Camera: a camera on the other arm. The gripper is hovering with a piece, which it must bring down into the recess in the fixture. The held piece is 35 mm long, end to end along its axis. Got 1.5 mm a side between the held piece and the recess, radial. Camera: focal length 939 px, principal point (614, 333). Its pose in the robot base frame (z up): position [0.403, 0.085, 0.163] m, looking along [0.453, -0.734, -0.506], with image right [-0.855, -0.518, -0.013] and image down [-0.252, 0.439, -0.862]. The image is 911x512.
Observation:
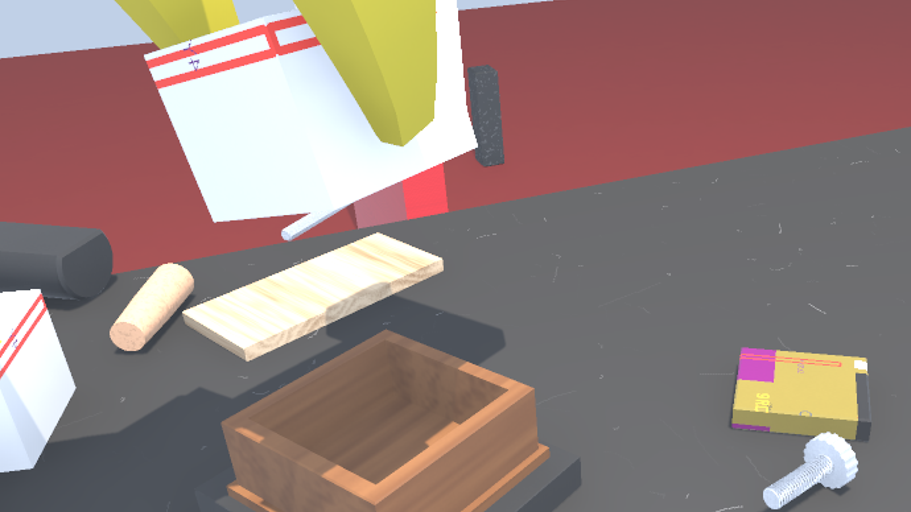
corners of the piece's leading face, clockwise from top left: (213, 222), (357, 164), (478, 146), (334, 210)
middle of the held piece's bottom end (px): (347, 184)
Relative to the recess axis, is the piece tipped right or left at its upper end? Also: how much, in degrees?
left, 10 degrees
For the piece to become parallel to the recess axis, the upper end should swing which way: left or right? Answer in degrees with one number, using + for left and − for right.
-10
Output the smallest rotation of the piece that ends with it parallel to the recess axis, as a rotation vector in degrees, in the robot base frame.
[0, -16, 0]
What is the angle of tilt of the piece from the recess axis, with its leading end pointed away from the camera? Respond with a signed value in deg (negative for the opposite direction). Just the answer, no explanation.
-13
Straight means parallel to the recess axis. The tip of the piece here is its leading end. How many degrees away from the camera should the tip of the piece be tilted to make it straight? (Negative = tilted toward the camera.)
13°
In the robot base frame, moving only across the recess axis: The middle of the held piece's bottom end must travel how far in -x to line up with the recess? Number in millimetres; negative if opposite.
0.6
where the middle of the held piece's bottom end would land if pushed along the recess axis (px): (383, 400)
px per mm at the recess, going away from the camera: 2.2
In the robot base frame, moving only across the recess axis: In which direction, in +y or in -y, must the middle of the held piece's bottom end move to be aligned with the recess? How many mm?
+y, 1.6 mm
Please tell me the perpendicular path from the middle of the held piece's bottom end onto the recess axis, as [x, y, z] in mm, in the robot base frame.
[-0.6, 1.6, 0.0]
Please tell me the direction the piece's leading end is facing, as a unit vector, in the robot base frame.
[-0.28, 0.01, -0.96]
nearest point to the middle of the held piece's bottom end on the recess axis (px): (344, 186)
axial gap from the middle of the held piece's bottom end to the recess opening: 56.3 mm
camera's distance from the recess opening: 23.7 cm
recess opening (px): (381, 403)
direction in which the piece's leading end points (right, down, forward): [0.25, 0.90, 0.35]
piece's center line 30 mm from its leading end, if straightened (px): (323, 42)
